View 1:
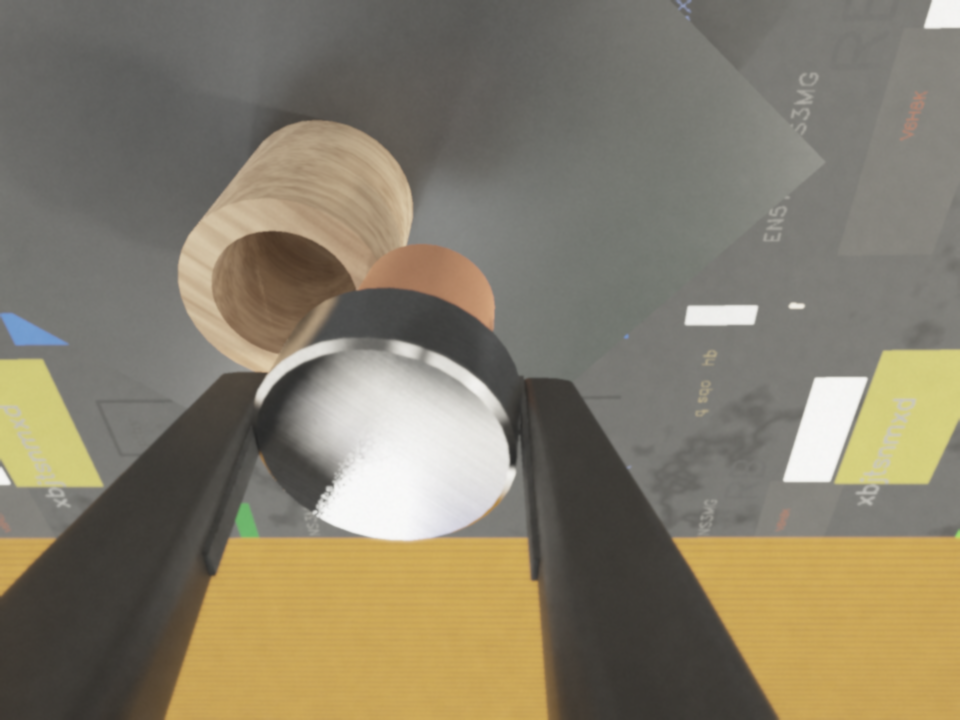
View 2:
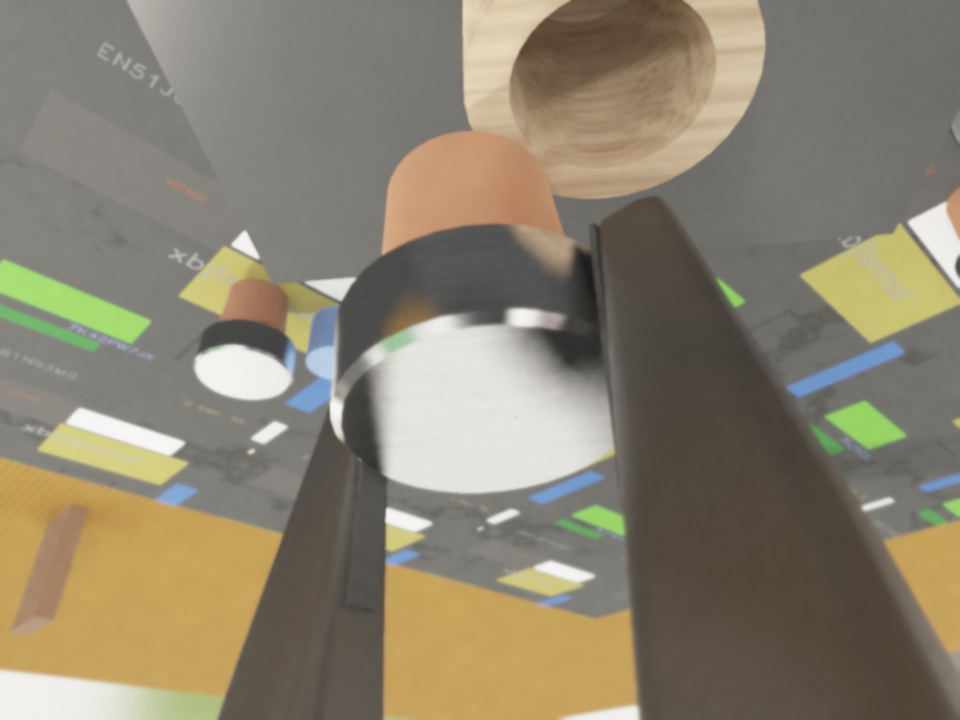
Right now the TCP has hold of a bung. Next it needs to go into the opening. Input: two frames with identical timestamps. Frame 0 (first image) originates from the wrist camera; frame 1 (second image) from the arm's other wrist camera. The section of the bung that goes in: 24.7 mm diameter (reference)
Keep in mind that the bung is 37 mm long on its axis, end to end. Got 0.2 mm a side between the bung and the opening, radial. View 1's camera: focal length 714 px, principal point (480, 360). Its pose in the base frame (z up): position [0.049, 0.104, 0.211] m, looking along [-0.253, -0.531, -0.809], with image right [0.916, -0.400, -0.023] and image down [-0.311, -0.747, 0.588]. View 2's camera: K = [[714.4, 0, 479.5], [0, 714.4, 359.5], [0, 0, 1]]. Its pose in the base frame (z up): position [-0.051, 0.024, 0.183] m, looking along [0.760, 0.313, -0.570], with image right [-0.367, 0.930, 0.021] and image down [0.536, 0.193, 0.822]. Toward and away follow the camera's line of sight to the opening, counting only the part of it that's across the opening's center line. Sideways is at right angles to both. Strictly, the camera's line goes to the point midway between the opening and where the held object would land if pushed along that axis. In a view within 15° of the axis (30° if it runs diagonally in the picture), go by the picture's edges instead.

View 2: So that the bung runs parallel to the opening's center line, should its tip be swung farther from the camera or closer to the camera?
closer

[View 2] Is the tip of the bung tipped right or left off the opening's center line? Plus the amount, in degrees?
left, 4°

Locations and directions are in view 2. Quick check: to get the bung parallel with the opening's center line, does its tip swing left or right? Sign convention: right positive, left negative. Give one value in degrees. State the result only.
+4

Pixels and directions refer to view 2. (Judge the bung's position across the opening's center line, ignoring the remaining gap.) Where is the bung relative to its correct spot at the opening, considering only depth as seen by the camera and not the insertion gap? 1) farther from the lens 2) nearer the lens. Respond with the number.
1
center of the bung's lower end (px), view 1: (428, 304)
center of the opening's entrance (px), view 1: (285, 297)
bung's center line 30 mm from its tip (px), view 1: (392, 418)
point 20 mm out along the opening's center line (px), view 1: (252, 366)
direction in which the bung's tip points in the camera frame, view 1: [0.10, -0.58, 0.81]
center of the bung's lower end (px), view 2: (468, 200)
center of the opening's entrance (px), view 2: (610, 87)
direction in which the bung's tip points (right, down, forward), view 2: [-0.08, -0.79, 0.61]
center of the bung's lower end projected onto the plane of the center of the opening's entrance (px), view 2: (468, 195)
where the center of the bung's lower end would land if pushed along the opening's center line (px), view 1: (428, 301)
